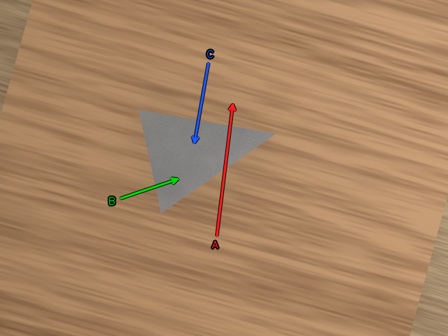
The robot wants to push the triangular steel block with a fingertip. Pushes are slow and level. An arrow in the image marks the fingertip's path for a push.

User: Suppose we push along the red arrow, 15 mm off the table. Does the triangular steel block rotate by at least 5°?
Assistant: Yes.
